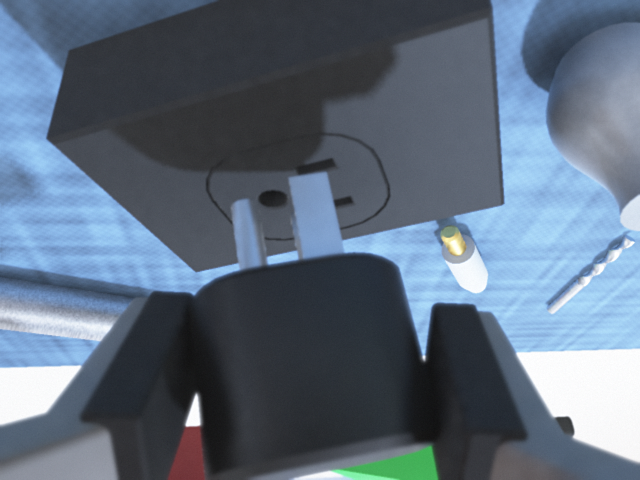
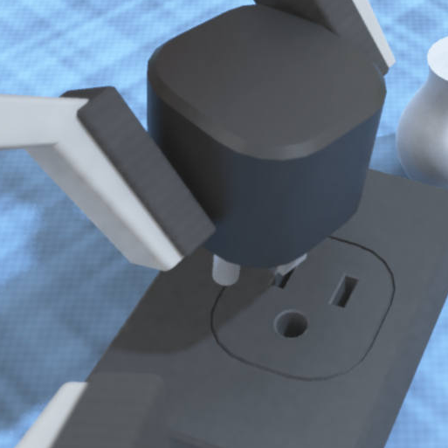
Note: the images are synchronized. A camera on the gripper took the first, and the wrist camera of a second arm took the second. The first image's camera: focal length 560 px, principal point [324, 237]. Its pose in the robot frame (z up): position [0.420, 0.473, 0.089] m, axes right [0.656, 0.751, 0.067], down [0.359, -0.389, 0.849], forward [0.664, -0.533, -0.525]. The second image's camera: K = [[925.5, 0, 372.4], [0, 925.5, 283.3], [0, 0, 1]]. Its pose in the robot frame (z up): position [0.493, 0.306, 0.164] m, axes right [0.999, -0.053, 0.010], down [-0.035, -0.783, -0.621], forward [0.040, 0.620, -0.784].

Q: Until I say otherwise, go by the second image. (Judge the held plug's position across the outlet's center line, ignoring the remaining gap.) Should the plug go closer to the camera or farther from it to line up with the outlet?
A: Closer
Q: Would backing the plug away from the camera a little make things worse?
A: Yes
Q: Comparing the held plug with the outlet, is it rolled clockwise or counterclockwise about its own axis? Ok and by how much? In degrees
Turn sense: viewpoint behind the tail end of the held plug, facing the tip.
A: 18.5° clockwise
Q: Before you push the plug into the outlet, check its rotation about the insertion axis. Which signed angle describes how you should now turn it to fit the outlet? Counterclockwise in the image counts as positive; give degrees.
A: +18.5°
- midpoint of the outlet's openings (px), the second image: [304, 300]
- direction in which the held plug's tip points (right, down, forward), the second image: [-0.18, 0.63, 0.76]
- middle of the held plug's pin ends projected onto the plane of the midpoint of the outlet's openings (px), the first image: [277, 162]
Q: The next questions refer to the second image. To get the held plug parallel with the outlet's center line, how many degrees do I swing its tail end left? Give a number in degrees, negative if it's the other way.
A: 9.8
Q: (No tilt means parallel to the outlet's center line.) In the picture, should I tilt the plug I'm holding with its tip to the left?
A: No
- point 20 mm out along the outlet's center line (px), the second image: [298, 231]
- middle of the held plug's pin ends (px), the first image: [278, 198]
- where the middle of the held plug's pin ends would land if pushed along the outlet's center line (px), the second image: [251, 287]
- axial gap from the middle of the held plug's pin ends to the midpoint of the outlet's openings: 8 mm
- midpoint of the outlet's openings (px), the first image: [300, 193]
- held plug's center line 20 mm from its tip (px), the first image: [297, 306]
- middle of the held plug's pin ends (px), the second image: [247, 260]
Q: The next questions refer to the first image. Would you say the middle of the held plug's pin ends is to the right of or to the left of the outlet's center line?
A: left
